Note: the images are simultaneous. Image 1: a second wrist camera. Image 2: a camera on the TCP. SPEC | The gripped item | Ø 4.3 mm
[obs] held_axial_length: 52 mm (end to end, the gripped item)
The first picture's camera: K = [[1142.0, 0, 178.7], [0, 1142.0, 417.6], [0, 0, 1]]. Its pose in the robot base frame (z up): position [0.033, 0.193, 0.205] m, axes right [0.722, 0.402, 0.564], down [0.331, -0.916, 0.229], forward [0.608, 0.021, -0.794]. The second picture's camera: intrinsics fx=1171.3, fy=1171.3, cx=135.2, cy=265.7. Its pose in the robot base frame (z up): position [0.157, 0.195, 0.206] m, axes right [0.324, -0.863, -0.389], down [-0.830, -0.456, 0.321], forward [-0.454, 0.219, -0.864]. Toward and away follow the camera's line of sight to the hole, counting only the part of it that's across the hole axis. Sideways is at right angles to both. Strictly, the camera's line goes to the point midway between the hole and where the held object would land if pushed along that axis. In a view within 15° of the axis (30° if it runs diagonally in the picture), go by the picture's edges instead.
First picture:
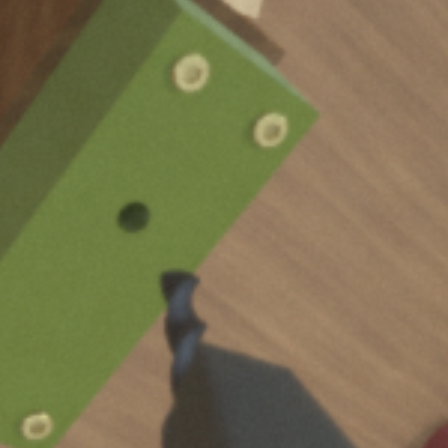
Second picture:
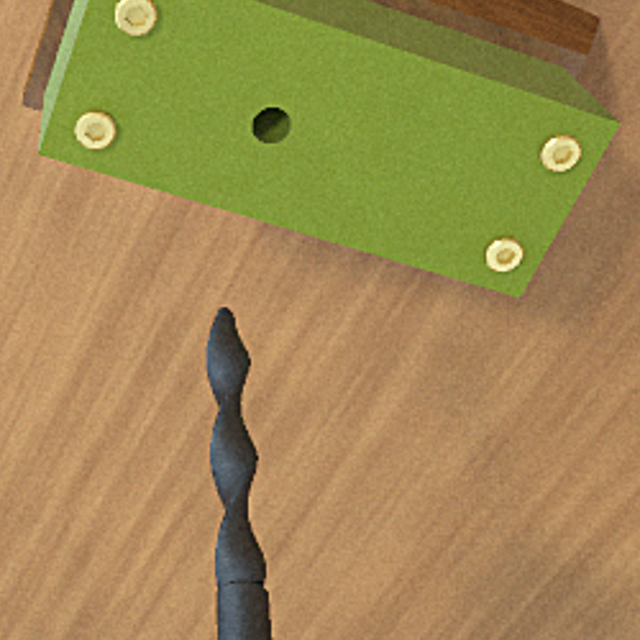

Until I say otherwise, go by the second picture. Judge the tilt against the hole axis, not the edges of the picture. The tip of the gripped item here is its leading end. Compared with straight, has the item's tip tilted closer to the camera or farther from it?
Closer to the camera.

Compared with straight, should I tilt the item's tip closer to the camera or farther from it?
Farther from the camera.

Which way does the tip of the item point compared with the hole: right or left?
Right

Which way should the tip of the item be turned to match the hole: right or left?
Left

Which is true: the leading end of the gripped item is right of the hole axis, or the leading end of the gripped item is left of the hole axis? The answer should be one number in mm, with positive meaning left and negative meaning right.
+10

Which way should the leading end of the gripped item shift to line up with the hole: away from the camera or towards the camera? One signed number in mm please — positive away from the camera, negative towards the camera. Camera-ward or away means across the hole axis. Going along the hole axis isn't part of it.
-5

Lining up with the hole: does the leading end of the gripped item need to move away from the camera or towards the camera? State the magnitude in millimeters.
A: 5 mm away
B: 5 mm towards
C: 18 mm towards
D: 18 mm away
B

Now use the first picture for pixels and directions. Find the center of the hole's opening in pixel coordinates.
(133, 217)

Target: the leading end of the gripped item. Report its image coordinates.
(179, 278)

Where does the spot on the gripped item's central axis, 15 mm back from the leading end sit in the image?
(188, 344)

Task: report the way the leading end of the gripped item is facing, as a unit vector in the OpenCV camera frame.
[-0.05, -0.53, 0.85]

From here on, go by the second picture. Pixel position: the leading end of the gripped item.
(225, 321)

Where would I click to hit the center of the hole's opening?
(271, 125)

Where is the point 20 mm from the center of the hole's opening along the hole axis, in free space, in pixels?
(296, 199)

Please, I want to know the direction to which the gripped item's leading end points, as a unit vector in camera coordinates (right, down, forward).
[0.01, -0.73, 0.68]

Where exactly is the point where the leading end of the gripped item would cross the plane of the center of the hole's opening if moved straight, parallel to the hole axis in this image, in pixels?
(201, 186)

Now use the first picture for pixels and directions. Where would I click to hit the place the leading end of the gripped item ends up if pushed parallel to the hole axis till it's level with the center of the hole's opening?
(98, 151)

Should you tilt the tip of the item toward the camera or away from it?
toward

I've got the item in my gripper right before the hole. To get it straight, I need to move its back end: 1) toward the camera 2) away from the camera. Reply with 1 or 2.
2
